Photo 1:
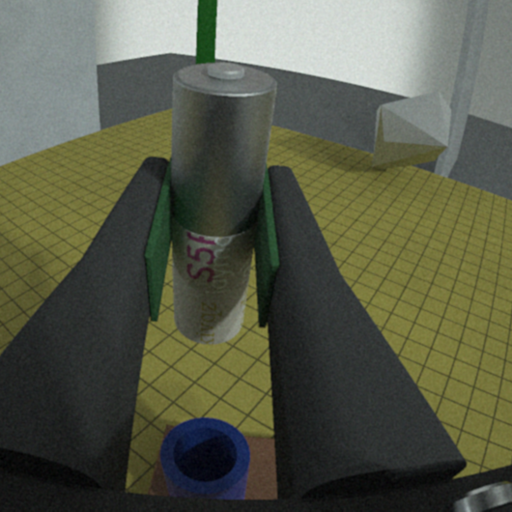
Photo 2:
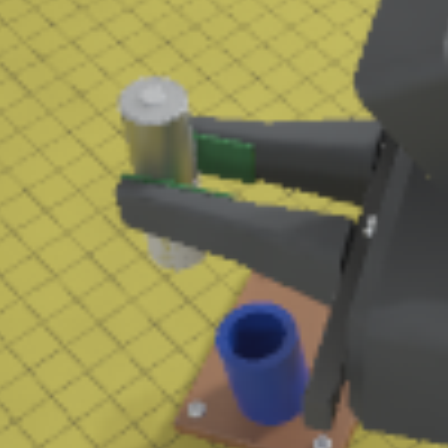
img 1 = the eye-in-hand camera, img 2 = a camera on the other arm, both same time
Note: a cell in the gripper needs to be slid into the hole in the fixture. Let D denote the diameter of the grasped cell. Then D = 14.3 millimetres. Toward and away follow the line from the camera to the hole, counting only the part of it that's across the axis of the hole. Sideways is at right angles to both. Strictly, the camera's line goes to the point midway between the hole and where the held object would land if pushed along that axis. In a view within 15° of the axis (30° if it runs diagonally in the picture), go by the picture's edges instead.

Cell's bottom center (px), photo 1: [208, 317]
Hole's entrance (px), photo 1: [205, 453]
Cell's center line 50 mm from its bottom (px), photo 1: [225, 75]
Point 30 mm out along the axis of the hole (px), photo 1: [202, 383]
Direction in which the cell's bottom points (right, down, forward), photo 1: [-0.10, 0.80, 0.60]
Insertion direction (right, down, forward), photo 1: [-0.06, 0.86, 0.51]
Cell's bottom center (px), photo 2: [179, 248]
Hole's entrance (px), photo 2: [256, 335]
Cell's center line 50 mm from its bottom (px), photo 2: [152, 99]
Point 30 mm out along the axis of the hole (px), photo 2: [235, 268]
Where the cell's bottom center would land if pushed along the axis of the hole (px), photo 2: [208, 326]
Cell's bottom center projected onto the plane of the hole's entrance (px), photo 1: [209, 409]
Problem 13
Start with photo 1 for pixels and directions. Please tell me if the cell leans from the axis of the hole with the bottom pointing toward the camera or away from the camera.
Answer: Away
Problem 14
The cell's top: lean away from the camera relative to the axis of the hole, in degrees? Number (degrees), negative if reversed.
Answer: -6
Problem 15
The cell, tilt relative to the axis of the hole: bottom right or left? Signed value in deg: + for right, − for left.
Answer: -2
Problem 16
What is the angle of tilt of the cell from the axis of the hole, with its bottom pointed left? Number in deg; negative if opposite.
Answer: +2
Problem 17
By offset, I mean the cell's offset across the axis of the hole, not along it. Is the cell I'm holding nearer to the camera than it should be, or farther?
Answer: It's farther than it should be.
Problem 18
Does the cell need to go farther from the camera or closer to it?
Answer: Closer to the camera, by 13.6 mm.
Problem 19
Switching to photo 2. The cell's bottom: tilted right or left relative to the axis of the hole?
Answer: Left
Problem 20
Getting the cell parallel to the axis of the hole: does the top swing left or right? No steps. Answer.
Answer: Left
